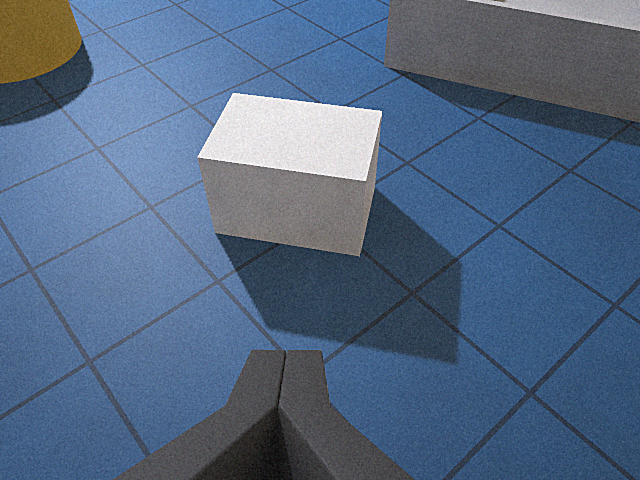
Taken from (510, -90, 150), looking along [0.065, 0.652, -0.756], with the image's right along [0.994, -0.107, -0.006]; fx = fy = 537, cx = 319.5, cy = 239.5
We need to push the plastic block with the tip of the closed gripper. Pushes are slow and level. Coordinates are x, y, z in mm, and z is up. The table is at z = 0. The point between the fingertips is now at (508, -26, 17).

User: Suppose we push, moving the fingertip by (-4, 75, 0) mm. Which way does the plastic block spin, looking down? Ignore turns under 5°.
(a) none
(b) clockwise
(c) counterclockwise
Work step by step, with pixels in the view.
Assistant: The push goes from (287, 389) to (263, 192).
In the view, it goes mostly up.
The center of mass is at (295, 173). Projected to the push's height, it's at (296, 177).
The push's line passes left of the center of mass.
Pushing up, left of the center of mass, turns it clockwise.
Answer: b

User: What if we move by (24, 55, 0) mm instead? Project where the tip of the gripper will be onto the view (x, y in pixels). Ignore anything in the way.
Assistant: (347, 229)

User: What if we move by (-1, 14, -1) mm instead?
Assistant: (281, 346)

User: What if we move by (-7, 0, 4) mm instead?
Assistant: (257, 384)

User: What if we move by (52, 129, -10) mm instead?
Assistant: (386, 114)

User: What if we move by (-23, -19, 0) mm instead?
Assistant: (196, 475)
